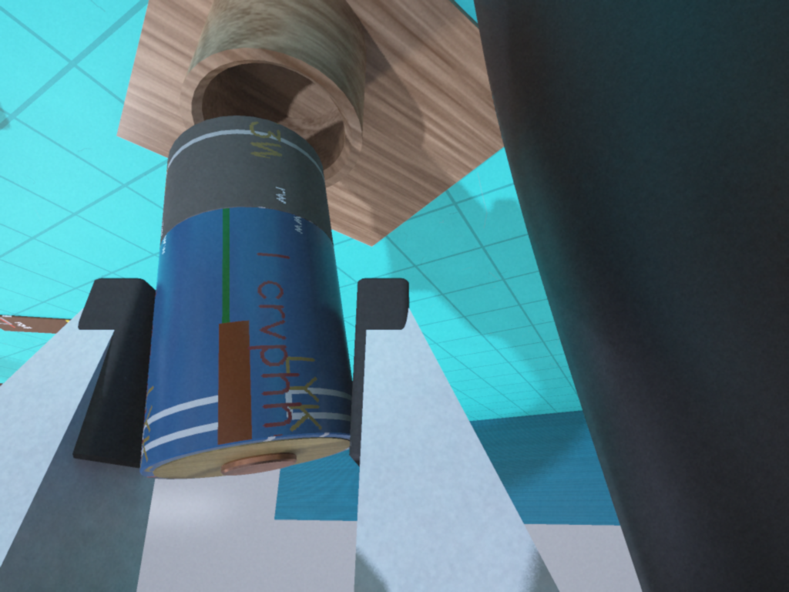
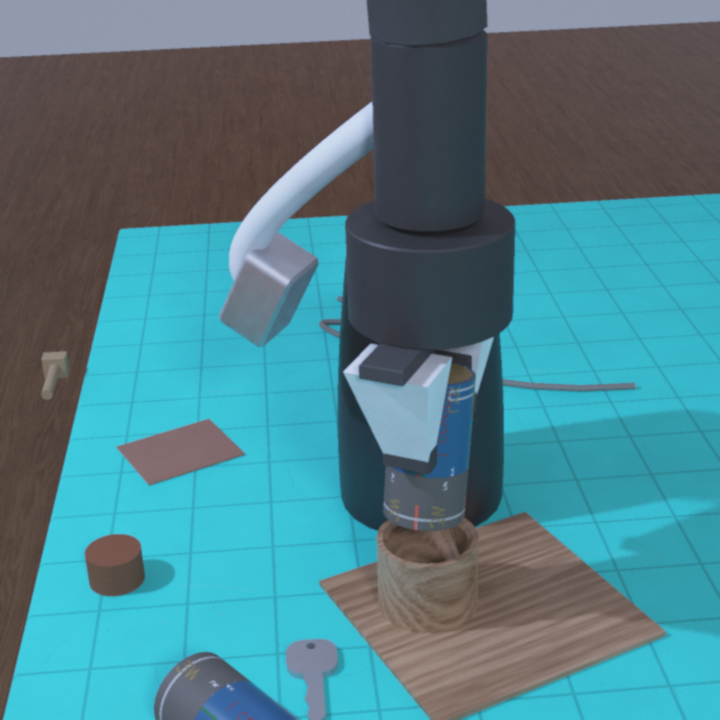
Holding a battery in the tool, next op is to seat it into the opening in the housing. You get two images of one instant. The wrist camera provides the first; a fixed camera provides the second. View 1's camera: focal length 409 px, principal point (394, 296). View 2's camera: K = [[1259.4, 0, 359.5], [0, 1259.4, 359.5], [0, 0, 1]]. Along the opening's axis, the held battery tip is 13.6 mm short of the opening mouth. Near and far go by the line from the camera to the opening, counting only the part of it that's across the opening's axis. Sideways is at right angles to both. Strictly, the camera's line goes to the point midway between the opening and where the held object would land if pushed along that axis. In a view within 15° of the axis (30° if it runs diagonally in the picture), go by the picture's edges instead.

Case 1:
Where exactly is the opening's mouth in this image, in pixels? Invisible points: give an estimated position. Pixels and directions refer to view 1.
(275, 134)
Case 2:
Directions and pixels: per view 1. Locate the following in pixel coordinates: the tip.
(250, 176)
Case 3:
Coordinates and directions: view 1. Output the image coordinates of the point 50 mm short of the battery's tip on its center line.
(257, 392)
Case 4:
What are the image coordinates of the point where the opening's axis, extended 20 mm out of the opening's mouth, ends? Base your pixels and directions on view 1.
(263, 198)
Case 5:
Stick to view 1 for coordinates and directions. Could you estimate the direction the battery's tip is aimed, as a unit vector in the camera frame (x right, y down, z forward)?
[-0.18, -0.88, 0.44]
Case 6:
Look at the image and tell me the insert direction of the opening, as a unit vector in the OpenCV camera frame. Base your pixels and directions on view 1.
[0.00, -0.89, 0.46]
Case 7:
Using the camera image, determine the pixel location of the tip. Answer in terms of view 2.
(423, 514)
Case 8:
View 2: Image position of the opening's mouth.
(427, 537)
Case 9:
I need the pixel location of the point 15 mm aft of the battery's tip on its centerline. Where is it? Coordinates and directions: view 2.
(426, 480)
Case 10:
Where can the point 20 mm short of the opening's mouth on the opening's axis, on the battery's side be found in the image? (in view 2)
(427, 496)
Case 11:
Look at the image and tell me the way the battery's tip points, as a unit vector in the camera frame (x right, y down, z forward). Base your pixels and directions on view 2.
[-0.05, 0.95, 0.30]
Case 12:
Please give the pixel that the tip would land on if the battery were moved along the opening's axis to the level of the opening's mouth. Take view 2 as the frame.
(423, 541)
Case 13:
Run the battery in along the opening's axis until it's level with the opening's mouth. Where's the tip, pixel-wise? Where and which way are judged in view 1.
(259, 134)
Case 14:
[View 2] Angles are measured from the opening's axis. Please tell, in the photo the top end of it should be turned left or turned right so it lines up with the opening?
left
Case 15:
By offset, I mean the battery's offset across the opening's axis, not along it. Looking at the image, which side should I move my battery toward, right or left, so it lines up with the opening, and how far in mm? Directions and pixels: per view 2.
Right, 1.5 mm
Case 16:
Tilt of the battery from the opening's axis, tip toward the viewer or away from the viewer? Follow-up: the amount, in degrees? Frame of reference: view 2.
toward, 9°
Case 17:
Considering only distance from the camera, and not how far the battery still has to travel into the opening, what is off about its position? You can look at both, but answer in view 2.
It is too close to the camera
